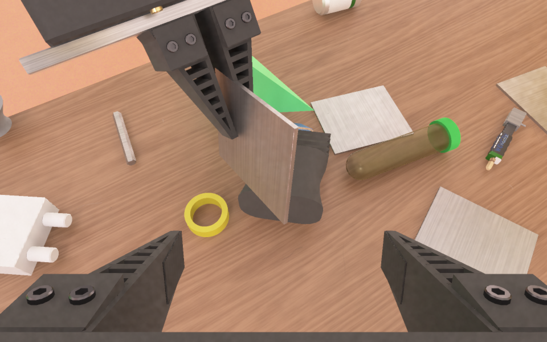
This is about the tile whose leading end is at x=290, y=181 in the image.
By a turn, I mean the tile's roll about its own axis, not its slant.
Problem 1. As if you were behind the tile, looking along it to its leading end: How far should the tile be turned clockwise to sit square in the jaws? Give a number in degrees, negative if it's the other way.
13
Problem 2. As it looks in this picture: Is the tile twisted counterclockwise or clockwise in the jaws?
clockwise
